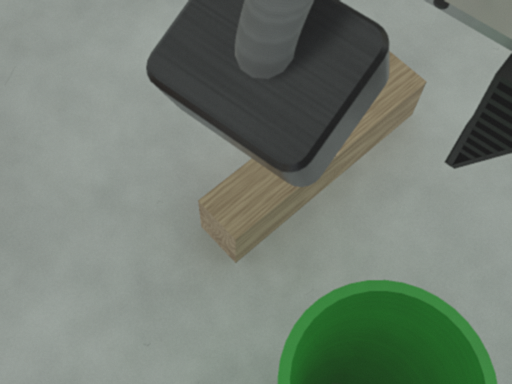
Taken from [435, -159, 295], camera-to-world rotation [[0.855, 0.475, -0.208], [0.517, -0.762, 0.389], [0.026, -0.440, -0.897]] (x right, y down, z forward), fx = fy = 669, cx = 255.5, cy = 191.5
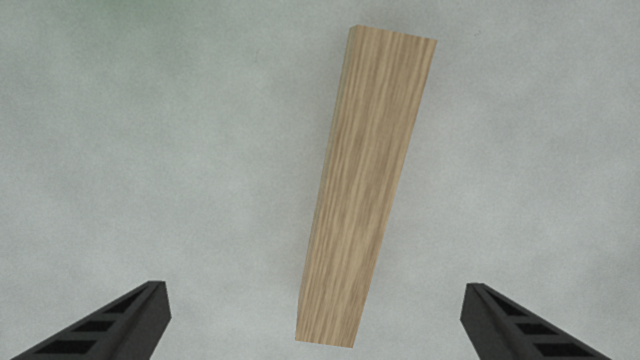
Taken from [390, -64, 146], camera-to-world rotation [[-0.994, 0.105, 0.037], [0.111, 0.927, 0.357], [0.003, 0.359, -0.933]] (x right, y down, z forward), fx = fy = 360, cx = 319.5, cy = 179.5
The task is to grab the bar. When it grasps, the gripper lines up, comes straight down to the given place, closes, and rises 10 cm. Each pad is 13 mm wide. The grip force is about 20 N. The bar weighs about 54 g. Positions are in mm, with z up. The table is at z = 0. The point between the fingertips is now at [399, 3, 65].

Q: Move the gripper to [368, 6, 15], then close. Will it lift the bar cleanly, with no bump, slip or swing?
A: Yes.
